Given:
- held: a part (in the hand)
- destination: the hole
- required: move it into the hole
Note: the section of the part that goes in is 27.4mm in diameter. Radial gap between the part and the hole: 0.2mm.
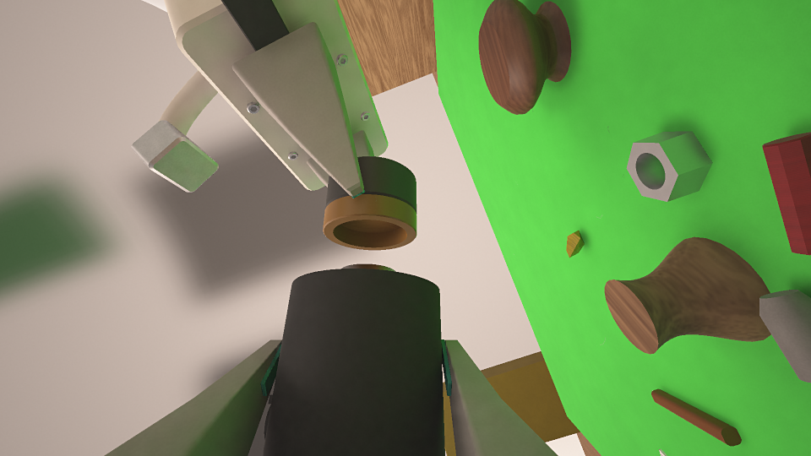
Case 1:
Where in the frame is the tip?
(368, 273)

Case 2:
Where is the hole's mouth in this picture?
(370, 235)

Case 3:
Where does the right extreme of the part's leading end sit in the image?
(396, 274)

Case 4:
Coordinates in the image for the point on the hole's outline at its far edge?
(369, 247)

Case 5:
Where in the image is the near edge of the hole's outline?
(371, 219)

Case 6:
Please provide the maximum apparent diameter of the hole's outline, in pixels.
74 px

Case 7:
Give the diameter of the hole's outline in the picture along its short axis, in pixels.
28 px

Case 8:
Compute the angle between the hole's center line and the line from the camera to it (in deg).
68 degrees

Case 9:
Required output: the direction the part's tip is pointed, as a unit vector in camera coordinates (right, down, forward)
[0.01, -0.90, 0.43]

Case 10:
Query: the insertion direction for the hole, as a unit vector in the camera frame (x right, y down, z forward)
[0.00, -0.92, 0.40]

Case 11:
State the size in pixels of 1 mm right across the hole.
2.7

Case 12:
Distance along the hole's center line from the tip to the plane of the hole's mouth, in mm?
14.7 mm

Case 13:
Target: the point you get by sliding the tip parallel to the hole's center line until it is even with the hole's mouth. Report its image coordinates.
(370, 235)
